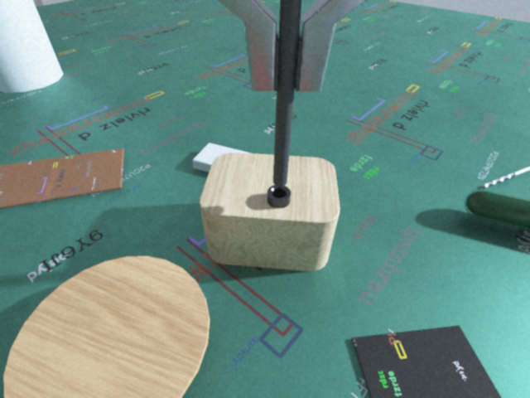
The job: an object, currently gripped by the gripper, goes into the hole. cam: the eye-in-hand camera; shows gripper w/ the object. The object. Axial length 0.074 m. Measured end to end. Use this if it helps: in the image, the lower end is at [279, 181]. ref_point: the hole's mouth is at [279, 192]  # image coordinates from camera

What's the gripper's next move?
Shift the object 3 mm away from the camera. Then push it straight in.
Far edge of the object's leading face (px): [280, 177]
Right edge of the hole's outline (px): [286, 192]
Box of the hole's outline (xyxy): [271, 187, 286, 197]
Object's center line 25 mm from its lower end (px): [283, 131]
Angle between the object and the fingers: 4°
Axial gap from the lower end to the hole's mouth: 9 mm
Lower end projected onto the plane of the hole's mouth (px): [279, 197]
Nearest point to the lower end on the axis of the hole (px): [279, 176]
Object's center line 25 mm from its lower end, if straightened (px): [283, 131]
